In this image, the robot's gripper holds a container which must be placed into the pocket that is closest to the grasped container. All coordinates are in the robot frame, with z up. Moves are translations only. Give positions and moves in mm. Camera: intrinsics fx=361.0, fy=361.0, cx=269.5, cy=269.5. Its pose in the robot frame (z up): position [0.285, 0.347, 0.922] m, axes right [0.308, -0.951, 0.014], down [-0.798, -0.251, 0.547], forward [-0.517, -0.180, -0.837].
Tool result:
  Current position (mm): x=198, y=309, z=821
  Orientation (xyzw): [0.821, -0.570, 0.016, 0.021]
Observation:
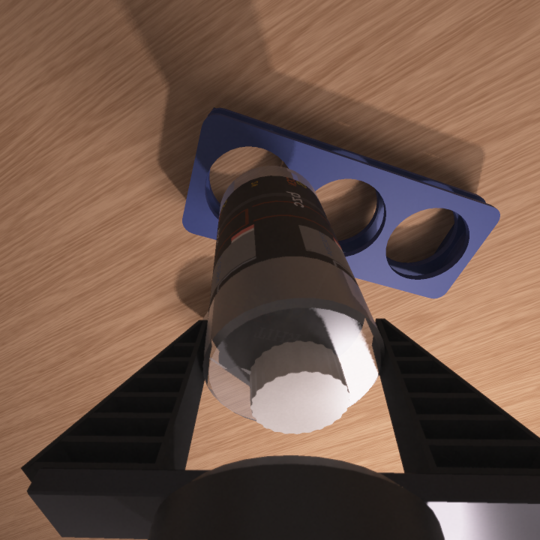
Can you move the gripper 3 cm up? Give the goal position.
x=198, y=309, z=851
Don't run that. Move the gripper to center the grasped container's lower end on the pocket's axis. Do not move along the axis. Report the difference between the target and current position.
x=-3, y=13, z=0
